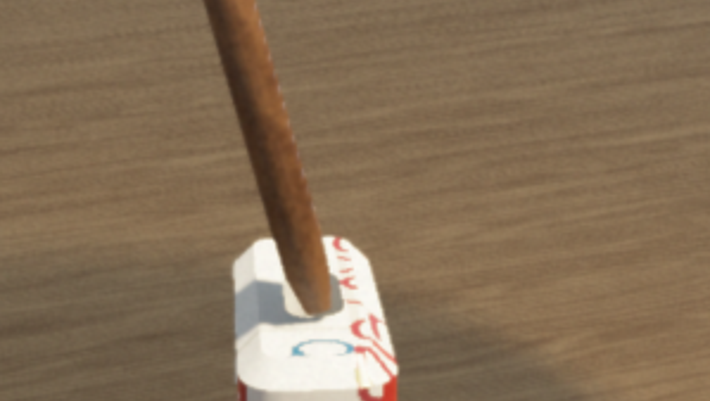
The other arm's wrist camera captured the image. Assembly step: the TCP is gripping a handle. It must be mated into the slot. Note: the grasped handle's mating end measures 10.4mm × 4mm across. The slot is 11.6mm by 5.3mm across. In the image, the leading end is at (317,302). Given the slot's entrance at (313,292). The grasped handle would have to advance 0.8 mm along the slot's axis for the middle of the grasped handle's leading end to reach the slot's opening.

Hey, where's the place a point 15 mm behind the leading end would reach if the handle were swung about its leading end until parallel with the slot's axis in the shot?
(315,139)

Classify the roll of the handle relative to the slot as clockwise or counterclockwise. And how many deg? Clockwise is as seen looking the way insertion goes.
0.2 degrees clockwise

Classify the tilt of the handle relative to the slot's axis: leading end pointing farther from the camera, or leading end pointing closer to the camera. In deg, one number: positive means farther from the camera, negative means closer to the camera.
-4.5

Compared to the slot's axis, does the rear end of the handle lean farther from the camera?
Yes

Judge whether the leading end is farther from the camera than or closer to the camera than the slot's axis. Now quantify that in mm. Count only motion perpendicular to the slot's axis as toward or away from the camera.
4.3 mm closer

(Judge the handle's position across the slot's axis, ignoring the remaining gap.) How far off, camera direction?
4.3 mm too close to the camera.

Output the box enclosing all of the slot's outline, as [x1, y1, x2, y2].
[282, 269, 344, 317]

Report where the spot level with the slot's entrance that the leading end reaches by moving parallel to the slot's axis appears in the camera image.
(317,311)

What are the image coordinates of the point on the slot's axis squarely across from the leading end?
(313,284)

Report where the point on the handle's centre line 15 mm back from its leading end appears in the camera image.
(270,142)

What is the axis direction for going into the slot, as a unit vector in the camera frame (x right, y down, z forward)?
[0.01, 0.97, 0.26]

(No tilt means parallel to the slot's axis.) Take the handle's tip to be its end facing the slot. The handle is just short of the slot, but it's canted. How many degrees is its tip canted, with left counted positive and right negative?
-15.0°

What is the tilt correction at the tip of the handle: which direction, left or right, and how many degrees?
Left, 15.0°
